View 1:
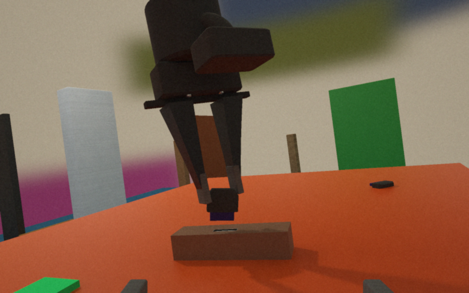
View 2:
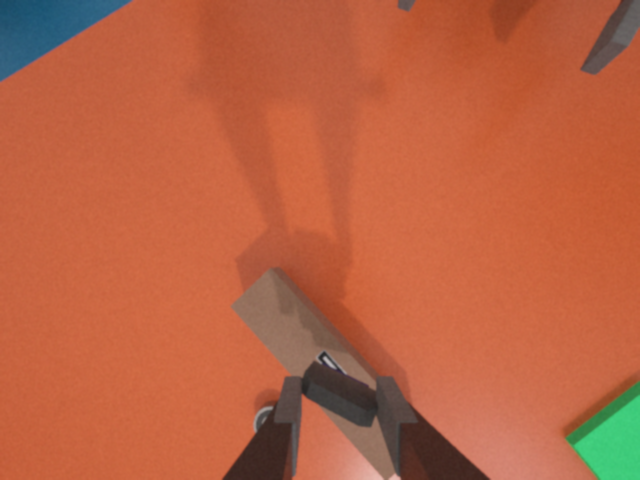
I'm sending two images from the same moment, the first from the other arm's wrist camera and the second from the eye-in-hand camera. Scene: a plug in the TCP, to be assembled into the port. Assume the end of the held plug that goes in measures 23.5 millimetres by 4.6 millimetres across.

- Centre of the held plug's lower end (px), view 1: x=221, y=220
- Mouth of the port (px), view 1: x=225, y=230
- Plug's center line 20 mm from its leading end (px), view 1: x=222, y=199
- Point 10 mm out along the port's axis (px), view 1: x=223, y=220
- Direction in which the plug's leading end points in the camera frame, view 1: [-0.04, 1.00, 0.03]
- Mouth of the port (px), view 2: x=336, y=371
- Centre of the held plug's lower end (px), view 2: x=343, y=378
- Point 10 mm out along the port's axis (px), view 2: x=337, y=380
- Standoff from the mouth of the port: 11.0 mm
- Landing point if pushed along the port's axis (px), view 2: x=342, y=369
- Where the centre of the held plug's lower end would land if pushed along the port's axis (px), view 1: x=223, y=231
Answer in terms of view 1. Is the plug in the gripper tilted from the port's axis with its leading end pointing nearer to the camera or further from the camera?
Further
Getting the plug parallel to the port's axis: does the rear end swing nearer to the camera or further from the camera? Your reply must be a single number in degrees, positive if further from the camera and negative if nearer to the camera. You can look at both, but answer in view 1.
2
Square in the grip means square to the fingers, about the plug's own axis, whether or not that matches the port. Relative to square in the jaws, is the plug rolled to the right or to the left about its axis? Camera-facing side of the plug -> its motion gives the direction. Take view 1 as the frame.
Left
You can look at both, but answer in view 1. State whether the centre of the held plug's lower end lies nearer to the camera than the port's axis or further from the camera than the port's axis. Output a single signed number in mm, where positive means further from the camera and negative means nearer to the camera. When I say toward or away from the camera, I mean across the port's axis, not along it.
-2.7
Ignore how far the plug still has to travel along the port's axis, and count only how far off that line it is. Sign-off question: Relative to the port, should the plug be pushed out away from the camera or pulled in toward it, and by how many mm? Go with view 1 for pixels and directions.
Out away from the camera, 2.7 mm
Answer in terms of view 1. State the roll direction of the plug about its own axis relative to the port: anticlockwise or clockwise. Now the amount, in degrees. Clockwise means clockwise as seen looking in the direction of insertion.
25° anticlockwise
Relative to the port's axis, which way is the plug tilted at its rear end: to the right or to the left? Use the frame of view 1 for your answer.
Right
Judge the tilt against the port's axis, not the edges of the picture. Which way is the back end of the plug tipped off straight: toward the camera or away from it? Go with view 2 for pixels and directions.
The back end is tipped toward the camera.
